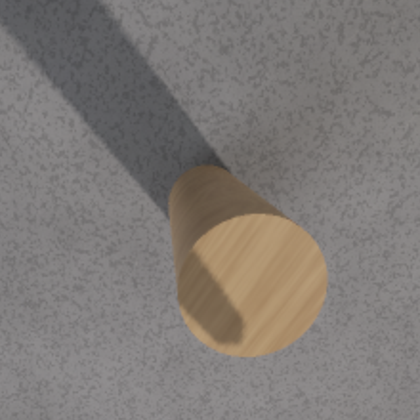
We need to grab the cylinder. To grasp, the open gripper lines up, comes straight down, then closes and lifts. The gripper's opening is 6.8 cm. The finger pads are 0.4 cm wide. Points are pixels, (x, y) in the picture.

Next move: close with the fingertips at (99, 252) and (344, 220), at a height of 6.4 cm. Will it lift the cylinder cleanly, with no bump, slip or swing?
Yes
